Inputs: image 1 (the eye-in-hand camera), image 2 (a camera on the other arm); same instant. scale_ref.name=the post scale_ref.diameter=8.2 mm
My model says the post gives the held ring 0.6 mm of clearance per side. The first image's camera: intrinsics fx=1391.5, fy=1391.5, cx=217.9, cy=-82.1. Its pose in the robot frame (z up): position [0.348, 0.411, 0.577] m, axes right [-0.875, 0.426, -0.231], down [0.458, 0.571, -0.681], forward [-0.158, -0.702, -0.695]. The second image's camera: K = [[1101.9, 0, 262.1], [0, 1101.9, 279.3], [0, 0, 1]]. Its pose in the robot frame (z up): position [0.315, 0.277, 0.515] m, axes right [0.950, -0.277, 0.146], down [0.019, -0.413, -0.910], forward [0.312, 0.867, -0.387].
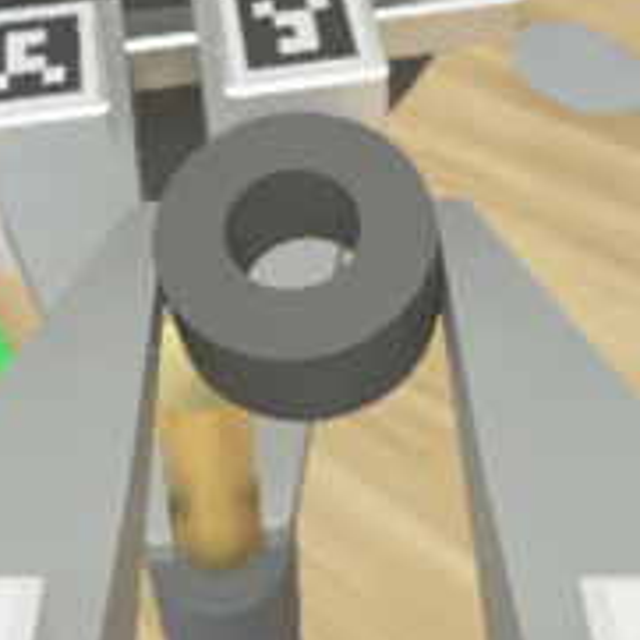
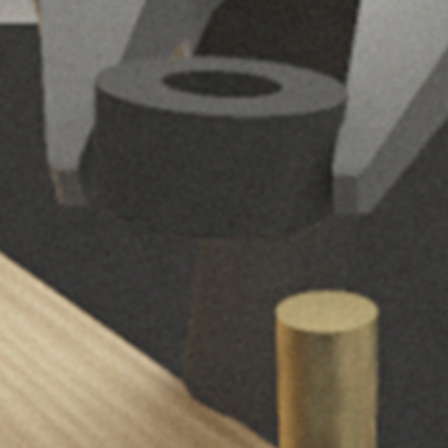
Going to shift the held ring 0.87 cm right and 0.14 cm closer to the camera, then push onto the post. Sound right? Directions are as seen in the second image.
No. Swing the held ring's tail end 5° left, pivoting on its leading end. Then make that move, and push it straight on.
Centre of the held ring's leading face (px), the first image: (306, 295)
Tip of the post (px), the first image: (195, 362)
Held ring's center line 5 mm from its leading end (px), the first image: (298, 259)
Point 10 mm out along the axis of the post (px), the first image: (186, 297)
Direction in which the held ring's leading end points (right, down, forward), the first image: [0.15, 0.70, 0.70]
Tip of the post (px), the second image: (326, 310)
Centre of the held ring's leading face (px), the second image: (216, 196)
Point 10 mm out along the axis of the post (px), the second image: (325, 194)
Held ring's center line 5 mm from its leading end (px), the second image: (219, 136)
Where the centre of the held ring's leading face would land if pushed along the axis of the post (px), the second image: (221, 307)
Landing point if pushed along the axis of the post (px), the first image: (307, 358)
